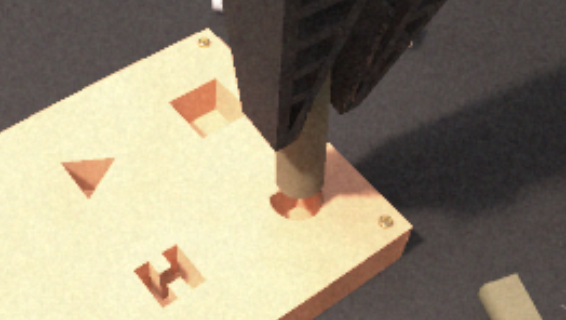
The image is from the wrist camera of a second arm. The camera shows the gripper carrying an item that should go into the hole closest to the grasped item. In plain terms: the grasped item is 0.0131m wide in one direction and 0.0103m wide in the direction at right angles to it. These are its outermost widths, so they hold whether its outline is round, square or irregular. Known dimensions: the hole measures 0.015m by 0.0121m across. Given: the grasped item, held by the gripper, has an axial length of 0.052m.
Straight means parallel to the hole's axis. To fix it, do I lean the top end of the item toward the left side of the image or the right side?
Right side
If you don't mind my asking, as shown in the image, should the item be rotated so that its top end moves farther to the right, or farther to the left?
Its top end should move 5° farther to the right.
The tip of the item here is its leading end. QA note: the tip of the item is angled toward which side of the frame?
Right
